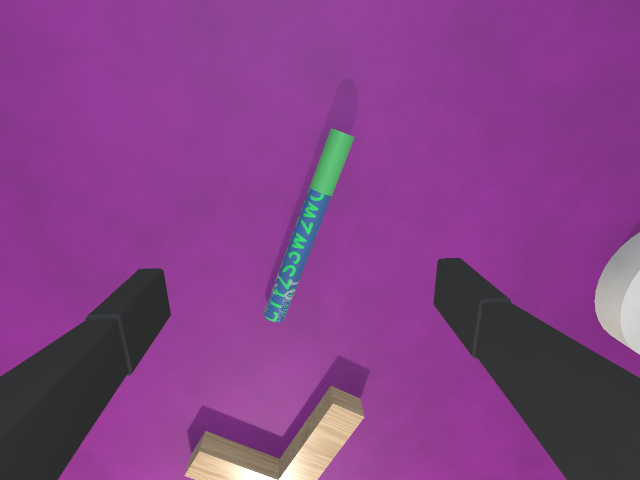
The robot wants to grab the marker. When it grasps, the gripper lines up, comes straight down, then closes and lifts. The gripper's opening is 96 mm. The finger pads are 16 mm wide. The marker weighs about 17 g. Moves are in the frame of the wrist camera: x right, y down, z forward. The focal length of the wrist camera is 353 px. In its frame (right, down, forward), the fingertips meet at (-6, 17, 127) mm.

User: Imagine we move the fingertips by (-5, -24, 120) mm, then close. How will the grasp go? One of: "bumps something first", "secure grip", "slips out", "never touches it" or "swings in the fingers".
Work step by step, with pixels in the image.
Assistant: Open fingertips: (235, 232) and (373, 228)
Their height above the table: 6 mm
Way in: clear.
The fingers overlap it by 10 mm from their tips.
Width at the pads: 23 mm
Once gripped, the pads press on it head-on.
Weight: about 17 g
Center of mass: (305, 231), 0 mm horizontally from the middle of where it's gripped
The pads can hold that.
Answer: secure grip

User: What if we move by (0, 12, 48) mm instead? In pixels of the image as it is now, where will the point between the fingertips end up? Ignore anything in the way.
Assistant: (308, 299)

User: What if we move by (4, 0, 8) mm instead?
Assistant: (316, 284)
